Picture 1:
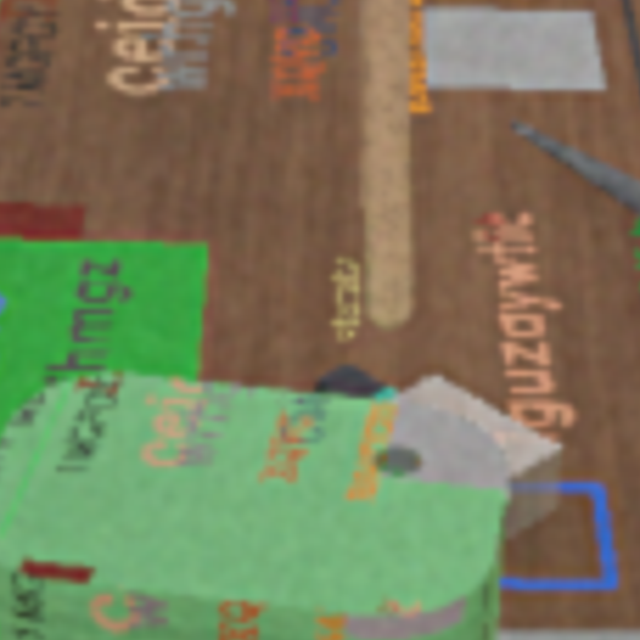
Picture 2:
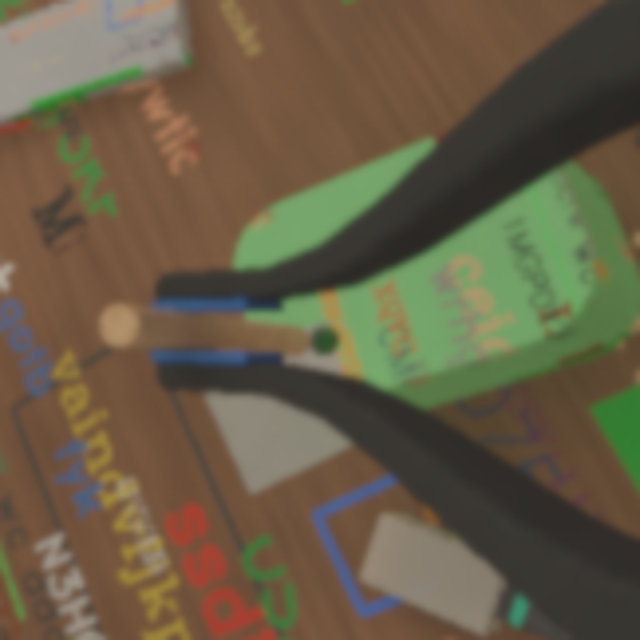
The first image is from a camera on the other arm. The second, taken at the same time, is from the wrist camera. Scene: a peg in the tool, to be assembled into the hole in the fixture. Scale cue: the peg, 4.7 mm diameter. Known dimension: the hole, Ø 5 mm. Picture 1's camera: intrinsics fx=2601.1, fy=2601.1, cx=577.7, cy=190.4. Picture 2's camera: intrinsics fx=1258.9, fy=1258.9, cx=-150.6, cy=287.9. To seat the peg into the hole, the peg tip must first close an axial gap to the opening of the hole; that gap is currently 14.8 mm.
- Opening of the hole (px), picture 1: [397, 461]
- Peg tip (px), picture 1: [389, 325]
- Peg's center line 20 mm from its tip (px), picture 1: [386, 140]
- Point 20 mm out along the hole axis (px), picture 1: [405, 294]
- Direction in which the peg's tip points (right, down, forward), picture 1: [-0.02, 0.91, 0.42]
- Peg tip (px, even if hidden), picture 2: [299, 341]
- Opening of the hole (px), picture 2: [324, 340]
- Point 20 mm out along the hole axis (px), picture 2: [268, 327]
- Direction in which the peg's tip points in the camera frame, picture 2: [0.62, 0.06, 0.78]
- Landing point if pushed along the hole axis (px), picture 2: [339, 350]
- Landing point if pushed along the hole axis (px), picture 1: [384, 446]

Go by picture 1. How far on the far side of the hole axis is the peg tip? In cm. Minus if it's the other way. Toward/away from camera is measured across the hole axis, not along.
0.25

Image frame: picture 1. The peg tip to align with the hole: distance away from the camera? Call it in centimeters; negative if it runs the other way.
-0.25

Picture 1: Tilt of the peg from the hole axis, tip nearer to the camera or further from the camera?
Nearer

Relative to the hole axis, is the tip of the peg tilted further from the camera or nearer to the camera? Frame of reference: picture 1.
Nearer

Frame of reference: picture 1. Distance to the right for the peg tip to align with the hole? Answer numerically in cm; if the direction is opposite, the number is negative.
0.15

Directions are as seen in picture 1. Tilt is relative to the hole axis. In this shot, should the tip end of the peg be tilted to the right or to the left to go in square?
It should be tilted to the left.

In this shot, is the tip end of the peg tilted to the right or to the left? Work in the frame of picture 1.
It's tilted to the right.
